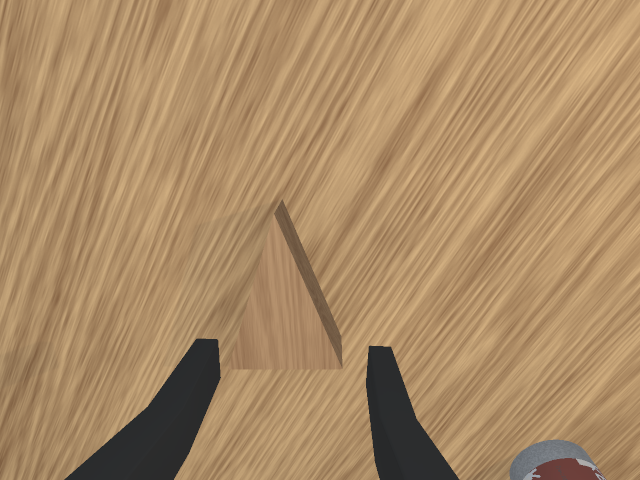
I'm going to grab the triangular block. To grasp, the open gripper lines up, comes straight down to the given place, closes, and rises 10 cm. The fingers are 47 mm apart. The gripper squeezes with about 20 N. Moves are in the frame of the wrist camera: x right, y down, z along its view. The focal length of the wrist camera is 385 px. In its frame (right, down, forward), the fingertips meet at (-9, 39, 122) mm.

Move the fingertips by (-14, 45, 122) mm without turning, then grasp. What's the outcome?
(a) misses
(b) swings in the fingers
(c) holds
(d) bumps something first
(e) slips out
a

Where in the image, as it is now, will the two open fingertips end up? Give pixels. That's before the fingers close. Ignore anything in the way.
(246, 371) and (320, 374)
